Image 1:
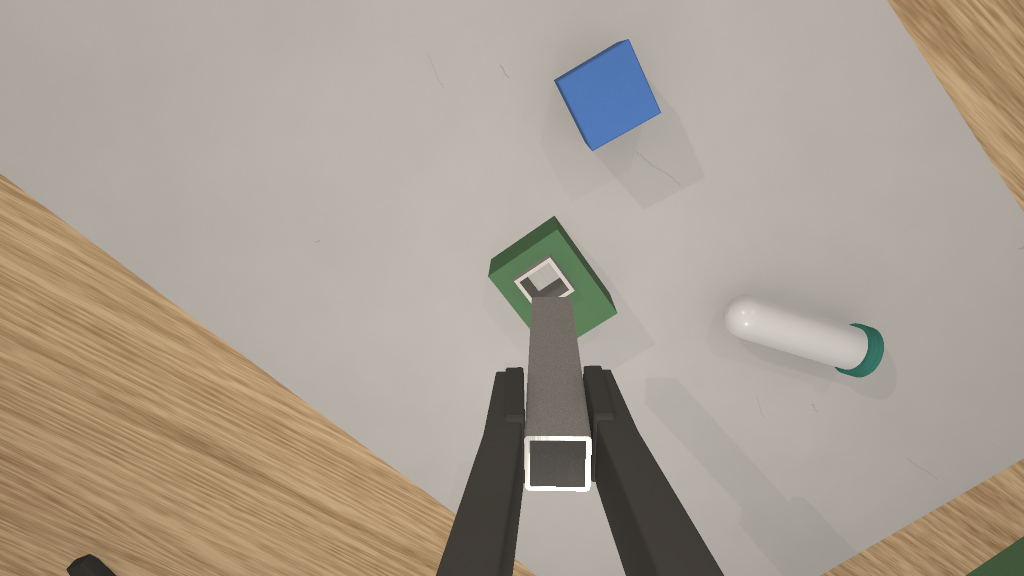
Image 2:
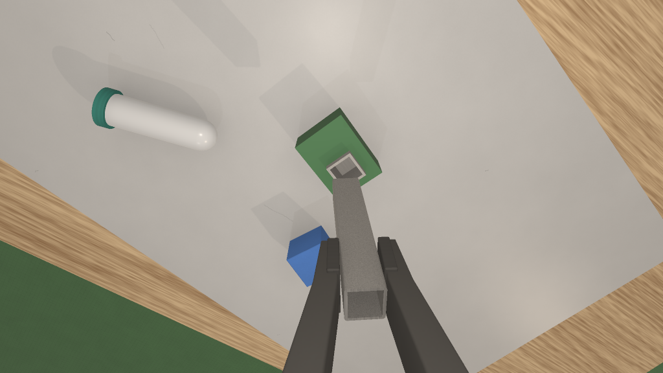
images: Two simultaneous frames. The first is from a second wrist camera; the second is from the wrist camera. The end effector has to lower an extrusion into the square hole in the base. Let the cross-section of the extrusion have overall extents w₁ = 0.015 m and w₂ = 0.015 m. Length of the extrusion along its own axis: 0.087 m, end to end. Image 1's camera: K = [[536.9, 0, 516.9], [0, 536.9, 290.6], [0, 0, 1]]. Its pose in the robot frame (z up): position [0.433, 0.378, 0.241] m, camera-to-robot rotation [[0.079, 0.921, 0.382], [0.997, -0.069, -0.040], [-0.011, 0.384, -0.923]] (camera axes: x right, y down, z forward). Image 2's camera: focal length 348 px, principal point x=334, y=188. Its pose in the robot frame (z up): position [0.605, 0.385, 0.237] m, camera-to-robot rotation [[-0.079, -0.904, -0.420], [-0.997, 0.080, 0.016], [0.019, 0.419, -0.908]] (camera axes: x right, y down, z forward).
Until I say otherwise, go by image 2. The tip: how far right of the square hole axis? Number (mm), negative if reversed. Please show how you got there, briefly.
Tip at x=345, y=189, square hole at x=346, y=172
Gap along the axis ≈ 28.5 mm
Pushed straight in, it lands at x=343, y=171
Its miss has a component of 2.5 px left
Scale that way ≈ 1.54 px/mm
Offset = 2.5 / 1.54 = 1.6 mm
Answer: -1.6
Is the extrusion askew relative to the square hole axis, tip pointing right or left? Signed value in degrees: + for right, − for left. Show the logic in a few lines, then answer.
Tip at x=345, y=189
50 mm back along its center line: x=354, y=241
If it were straight, that would be at x=350, y=237
The difference has a component of 3.1 px right
At about 2.24 px/mm, that's 3.1 / 2.24 = 1.4 mm
Its tail end leans asin(1.4 / 50) = 2° that way, so its tip points left
Answer: -2
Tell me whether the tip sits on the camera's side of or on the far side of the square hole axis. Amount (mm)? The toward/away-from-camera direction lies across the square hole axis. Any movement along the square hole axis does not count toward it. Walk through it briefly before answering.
Image 2: tip at x=345, y=189, square hole at x=346, y=172
Image 1: tip at x=551, y=315, square hole at x=544, y=286
Let g be the gap along the axis, d the offset away from image 2's camera, and s the offset to the right in image 2
s ≈ -1.7 mm
In image 2 it looks 10.1 mm out along the axis: 0.38 g + 0.93 d + 0.01 s = 10.1
In image 1 it looks 11.4 mm out along the axis: 0.38 g - 0.93 d + 0.01 s = 11.4
Solving: g = 28.3 mm, d = -0.7 mm
Answer: 0.7 mm to the camera's side
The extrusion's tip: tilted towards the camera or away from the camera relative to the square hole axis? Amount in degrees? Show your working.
Tip at x=345, y=189
50 mm back along its center line: x=354, y=241
If it were straight, that would be at x=350, y=237
The difference has a component of 4.5 px away from the camera
At about 1.89 px/mm, that's 4.5 / 1.89 = 2.4 mm
Its tail end leans asin(2.4 / 50) = 3° that way, so its tip points towards the camera
Answer: 3 degrees towards
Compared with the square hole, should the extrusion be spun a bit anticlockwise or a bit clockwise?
anticlockwise
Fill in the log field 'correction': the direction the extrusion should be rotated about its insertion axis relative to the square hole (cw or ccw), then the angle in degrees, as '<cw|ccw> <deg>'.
ccw 35
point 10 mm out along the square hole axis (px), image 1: x=545, y=295
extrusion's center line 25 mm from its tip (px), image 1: x=552, y=344
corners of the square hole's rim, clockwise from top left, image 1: x=519, y=282, x=549, y=262, x=569, y=289, x=539, y=308
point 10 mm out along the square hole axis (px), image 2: x=347, y=178
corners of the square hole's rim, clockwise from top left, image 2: x=329, y=169, x=349, y=156, x=362, y=174, x=343, y=187
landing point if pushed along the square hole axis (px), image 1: x=548, y=287
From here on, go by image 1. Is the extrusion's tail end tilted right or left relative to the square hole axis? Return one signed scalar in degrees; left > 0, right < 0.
2
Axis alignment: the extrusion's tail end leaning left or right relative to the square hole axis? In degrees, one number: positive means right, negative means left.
-2
